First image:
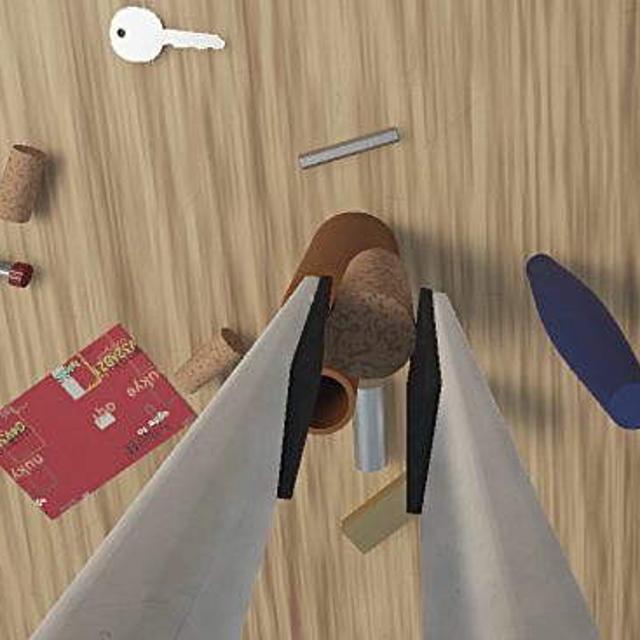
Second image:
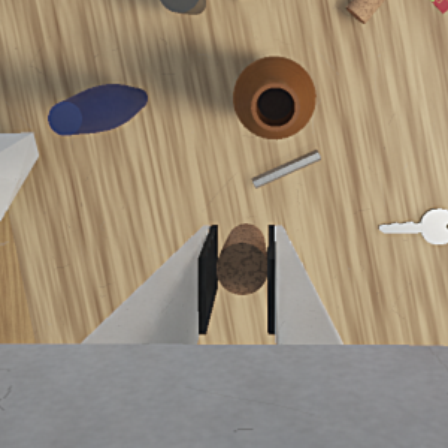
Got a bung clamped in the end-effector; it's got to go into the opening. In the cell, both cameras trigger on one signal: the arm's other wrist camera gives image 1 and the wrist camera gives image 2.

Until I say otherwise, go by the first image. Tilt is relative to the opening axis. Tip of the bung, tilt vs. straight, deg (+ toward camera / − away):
2°

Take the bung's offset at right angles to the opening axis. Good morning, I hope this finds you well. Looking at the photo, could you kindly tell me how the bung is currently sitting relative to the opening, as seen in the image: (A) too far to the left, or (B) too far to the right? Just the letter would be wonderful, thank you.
B

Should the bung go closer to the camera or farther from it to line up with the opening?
Farther
